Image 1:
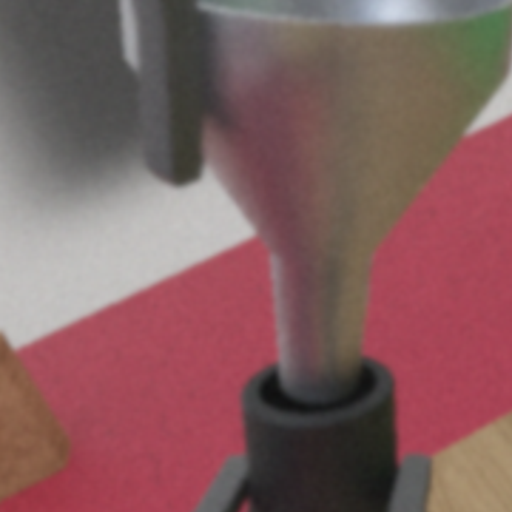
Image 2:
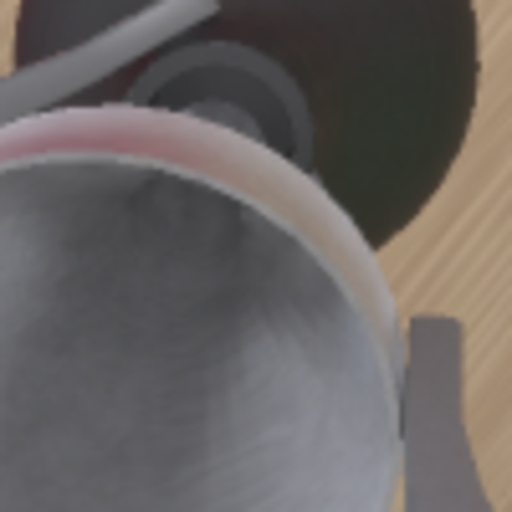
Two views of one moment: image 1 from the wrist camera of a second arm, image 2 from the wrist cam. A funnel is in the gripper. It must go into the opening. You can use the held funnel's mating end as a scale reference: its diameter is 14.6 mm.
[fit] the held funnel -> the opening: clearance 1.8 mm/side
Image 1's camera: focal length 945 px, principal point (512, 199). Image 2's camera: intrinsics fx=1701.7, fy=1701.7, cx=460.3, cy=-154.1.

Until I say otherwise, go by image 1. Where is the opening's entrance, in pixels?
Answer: (318, 384)
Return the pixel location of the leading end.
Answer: (320, 378)
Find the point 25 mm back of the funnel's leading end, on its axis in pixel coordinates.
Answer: (322, 234)
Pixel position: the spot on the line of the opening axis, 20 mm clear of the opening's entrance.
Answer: (309, 262)
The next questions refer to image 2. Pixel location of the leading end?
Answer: (214, 148)
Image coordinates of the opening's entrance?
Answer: (215, 142)
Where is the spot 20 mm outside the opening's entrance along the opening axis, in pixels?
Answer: (199, 183)
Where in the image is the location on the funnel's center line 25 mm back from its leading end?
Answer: (177, 239)
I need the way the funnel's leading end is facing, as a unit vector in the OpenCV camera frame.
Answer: [0.01, -0.20, 0.98]
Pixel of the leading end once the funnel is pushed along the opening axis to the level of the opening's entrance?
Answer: (215, 146)
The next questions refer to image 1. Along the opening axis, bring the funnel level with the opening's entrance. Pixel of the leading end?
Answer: (320, 385)
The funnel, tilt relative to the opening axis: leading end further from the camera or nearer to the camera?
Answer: further
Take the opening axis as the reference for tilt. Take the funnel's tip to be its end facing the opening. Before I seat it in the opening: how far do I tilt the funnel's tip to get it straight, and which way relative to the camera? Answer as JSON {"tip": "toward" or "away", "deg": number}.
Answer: {"tip": "toward", "deg": 9}
